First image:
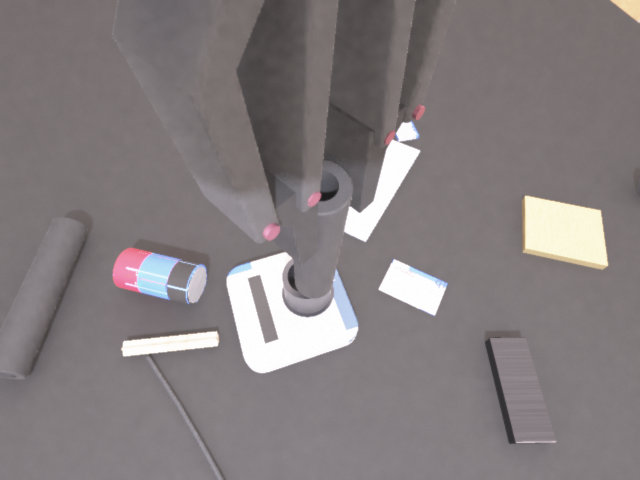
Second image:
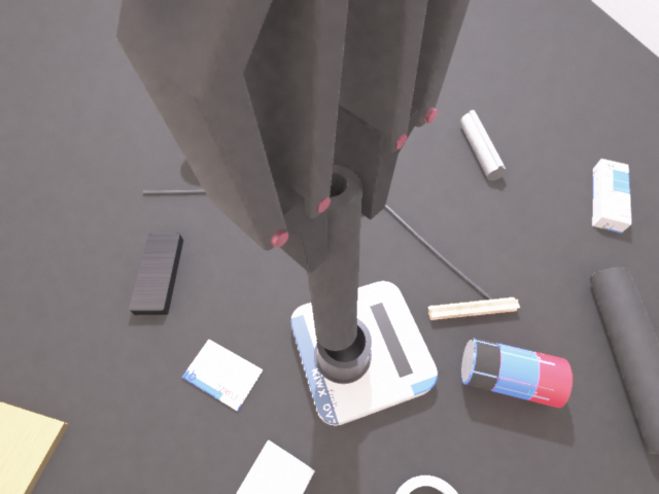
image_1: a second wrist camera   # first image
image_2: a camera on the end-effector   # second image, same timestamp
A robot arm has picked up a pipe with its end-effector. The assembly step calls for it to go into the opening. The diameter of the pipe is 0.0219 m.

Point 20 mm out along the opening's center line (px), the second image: [345, 326]
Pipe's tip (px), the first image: [314, 279]
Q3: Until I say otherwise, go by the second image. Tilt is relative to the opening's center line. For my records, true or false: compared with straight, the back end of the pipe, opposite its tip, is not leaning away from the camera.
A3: False
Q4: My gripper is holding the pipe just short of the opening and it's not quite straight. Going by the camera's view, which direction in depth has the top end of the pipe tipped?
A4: Away from the camera
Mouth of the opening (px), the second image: [344, 340]
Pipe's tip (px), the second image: [335, 331]
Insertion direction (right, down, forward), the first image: [0.00, 0.53, 0.85]
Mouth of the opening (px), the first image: [306, 275]
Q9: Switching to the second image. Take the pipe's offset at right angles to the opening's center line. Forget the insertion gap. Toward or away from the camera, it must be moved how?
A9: Toward the camera
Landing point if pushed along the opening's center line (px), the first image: [314, 282]
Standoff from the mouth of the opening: 2.9 mm
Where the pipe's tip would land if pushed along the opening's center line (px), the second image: [335, 333]
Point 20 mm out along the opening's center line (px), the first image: [305, 259]
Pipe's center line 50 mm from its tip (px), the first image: [316, 245]
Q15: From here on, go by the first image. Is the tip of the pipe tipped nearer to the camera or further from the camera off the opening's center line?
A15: Further
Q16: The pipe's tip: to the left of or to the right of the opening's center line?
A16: Right
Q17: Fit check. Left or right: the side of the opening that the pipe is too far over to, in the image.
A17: Right
